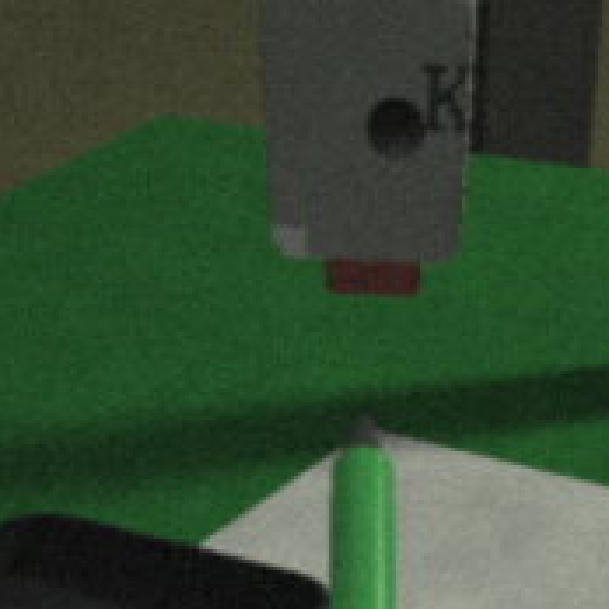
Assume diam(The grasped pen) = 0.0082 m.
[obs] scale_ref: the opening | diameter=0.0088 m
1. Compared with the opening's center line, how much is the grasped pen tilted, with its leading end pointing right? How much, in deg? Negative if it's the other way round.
-5
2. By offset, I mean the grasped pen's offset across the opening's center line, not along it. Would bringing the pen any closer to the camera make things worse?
No
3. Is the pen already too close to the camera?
No
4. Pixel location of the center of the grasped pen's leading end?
(362, 409)
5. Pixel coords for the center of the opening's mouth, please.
(395, 128)
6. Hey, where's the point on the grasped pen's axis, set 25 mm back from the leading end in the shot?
(362, 545)
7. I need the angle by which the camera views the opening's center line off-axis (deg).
29 degrees
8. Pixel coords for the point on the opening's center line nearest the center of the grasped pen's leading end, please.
(365, 378)
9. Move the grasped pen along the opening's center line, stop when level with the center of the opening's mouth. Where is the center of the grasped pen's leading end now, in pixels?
(391, 160)
